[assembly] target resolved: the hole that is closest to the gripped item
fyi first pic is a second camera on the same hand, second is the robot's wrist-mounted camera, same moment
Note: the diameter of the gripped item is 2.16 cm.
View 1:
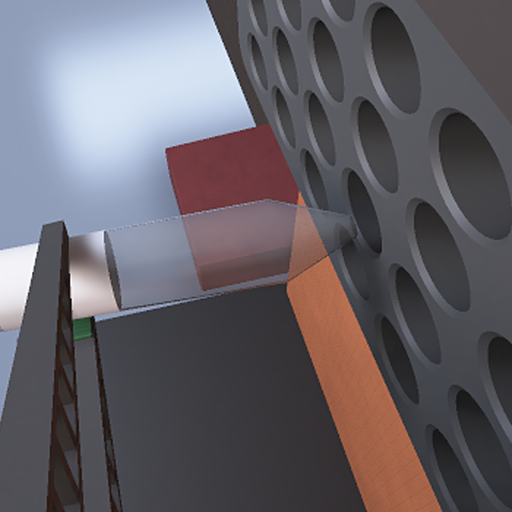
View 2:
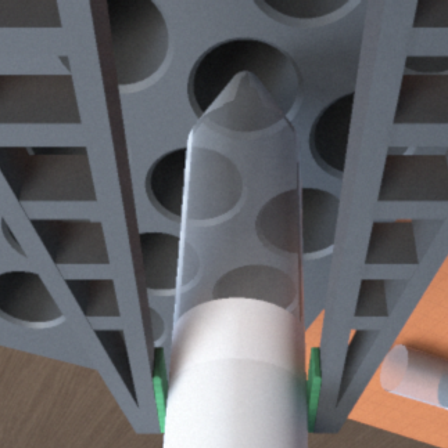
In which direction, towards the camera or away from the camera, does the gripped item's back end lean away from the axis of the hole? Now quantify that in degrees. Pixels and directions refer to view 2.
away, 3°

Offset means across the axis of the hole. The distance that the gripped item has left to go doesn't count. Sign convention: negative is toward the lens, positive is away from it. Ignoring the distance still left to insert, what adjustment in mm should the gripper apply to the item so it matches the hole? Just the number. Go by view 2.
4.6

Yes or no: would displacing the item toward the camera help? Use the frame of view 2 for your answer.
No
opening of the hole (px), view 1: (360, 212)
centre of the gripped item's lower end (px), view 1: (353, 226)
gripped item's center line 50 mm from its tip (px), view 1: (162, 261)
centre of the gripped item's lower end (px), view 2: (245, 82)
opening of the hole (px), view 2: (245, 91)
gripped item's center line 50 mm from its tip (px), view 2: (240, 274)
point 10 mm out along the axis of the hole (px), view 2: (244, 121)
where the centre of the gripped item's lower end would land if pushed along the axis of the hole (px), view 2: (245, 71)
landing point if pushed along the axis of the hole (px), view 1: (368, 222)
